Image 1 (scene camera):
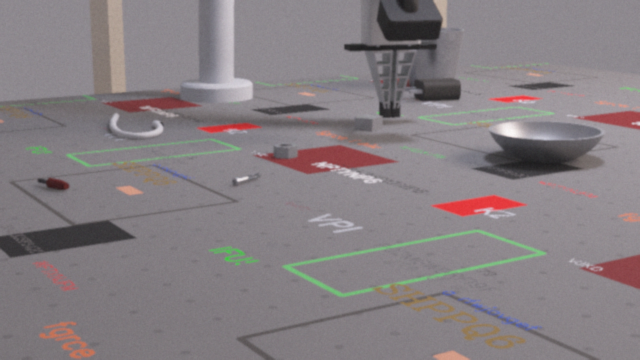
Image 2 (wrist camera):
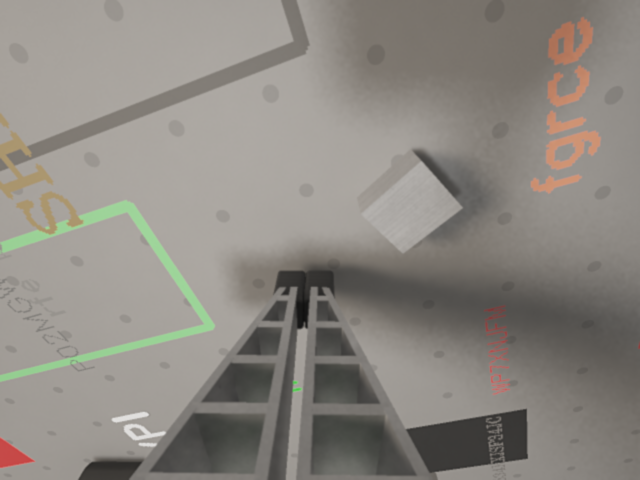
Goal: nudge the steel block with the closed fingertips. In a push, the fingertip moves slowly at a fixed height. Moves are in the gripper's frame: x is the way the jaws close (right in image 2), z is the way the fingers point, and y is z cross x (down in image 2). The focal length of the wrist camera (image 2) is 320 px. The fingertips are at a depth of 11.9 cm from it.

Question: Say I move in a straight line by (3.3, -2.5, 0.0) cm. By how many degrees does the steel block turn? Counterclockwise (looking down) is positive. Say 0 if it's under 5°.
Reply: 45
